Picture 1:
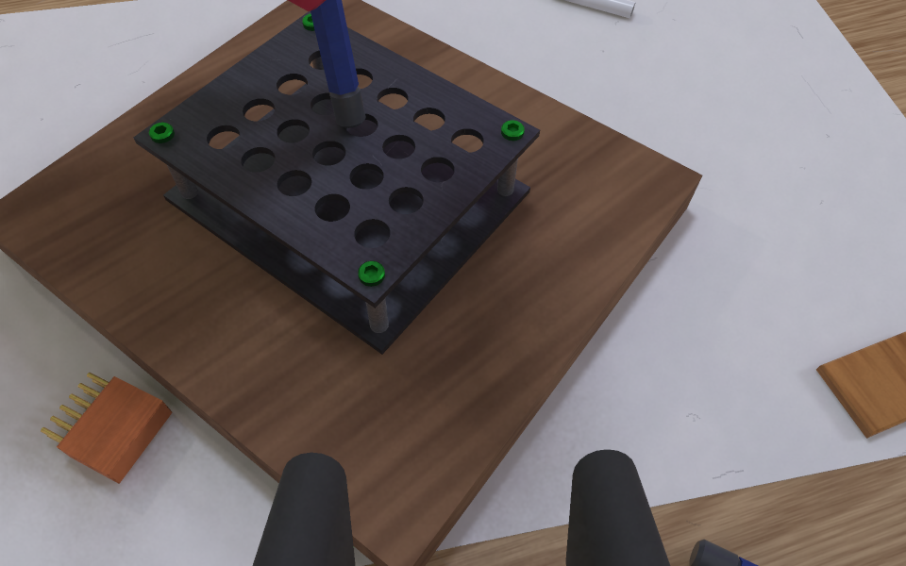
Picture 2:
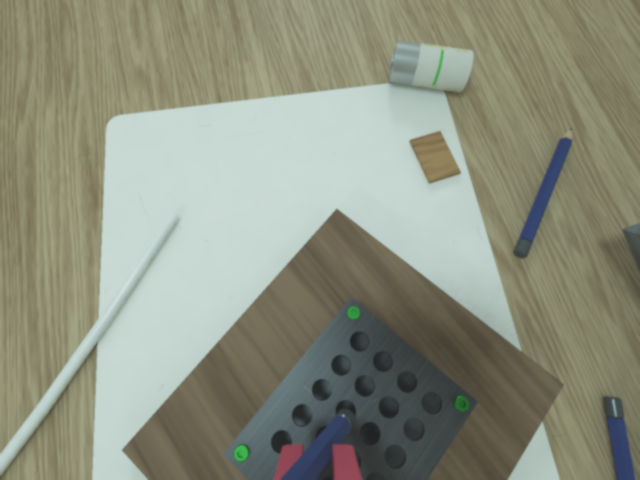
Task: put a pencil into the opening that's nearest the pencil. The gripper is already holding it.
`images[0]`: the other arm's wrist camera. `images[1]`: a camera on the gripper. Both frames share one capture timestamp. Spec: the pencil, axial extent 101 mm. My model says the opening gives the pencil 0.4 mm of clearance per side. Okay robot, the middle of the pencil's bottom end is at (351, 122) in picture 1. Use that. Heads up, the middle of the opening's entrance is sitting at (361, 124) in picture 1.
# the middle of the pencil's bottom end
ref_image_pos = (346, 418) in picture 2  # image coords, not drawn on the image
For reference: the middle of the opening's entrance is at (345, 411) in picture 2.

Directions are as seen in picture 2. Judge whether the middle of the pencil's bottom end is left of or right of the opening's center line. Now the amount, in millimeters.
right, 0.1 mm
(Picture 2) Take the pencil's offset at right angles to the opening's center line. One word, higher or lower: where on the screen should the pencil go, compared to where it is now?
higher
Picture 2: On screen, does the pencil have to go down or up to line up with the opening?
Up
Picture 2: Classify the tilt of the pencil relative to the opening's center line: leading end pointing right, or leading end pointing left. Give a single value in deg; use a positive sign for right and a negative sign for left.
+17
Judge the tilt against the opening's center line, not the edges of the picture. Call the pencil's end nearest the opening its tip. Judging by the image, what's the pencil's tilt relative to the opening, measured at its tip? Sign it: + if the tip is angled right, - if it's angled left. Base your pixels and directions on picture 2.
17°
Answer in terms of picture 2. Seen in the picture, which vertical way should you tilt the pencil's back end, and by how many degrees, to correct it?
Up, 6°
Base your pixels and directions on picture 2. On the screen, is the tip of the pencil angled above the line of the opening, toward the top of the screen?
Yes
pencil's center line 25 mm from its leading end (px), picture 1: (331, 32)
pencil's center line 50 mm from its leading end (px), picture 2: (308, 466)
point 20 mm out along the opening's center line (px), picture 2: (349, 419)
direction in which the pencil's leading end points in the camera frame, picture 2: [0.29, 0.19, 0.94]
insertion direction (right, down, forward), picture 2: [0.00, 0.30, 0.95]
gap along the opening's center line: 1.1 mm
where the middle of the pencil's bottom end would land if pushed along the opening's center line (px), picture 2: (346, 418)
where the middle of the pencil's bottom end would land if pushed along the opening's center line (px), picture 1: (352, 125)
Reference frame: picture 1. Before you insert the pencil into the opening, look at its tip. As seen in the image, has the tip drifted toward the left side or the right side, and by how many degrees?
The right side, 4 degrees
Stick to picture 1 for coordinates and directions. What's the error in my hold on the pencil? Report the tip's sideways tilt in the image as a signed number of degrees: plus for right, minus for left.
4°
